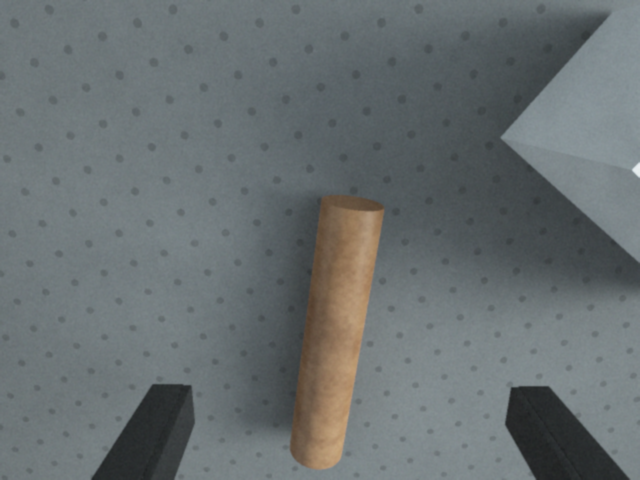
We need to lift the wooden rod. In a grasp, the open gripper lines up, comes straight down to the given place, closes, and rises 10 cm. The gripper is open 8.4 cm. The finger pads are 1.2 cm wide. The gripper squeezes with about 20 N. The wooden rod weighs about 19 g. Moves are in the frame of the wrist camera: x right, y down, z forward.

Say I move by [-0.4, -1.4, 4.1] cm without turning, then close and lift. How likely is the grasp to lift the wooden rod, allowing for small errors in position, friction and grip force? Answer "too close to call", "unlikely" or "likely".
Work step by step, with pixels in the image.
Open fingertips: [214, 322] and [448, 324]
Their height above the table: 0.6 cm
Way in: clear.
The fingers overlap it by 1.5 cm from their tips.
Width at the pads: 2.0 cm
Once gripped, the pads press on it about 5° from head-on.
Weight: about 19 g
Center of mass: [332, 337], 0.3 cm horizontally from the middle of where it's gripped
The pads can hold that.
Answer: likely
